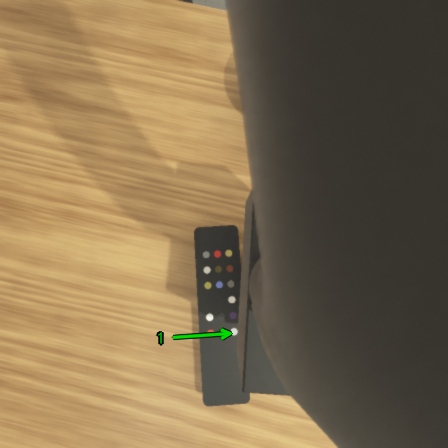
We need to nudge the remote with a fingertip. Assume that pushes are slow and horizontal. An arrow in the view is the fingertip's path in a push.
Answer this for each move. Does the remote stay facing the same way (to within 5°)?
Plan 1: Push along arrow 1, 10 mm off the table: No.
